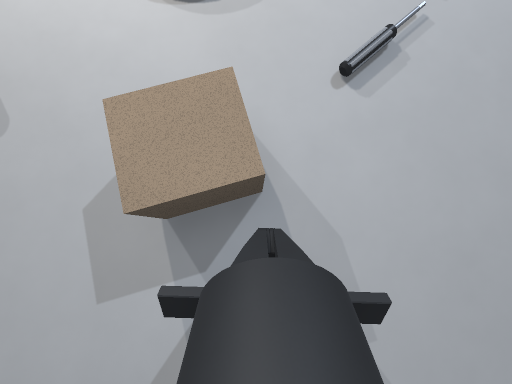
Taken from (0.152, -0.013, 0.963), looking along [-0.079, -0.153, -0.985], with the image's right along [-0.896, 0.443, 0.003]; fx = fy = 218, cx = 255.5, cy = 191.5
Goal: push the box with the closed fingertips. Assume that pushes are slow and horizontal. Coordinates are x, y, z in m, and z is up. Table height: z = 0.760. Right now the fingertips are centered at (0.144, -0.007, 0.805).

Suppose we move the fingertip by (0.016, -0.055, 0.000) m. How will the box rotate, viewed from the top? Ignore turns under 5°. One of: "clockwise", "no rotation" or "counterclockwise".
no rotation

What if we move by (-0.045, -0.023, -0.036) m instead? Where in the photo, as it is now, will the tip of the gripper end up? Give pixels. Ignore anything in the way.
(299, 187)

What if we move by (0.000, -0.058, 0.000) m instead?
(234, 163)
